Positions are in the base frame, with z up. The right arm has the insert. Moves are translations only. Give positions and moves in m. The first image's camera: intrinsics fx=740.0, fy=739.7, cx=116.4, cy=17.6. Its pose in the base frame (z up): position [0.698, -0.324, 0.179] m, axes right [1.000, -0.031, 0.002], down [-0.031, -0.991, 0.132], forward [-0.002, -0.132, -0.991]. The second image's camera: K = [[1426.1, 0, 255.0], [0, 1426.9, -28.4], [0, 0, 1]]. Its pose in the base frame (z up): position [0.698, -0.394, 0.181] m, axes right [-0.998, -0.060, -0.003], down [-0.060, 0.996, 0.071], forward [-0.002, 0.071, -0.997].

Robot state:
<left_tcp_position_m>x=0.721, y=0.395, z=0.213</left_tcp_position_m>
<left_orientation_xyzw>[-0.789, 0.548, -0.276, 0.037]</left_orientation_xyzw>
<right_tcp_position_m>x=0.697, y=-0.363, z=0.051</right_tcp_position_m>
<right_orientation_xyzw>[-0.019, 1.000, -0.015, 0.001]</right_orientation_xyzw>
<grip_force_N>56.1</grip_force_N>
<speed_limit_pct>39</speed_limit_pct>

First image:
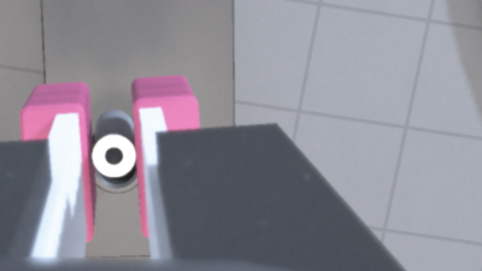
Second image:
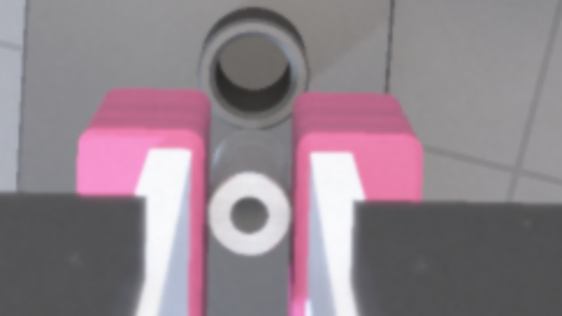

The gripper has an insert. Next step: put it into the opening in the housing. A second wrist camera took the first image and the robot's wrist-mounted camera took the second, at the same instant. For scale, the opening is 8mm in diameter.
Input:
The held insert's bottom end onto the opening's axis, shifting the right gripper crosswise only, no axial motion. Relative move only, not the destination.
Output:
x=0.000, y=-0.009, z=0.000
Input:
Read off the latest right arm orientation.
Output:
[-0.019, 1.000, -0.015, 0.001]
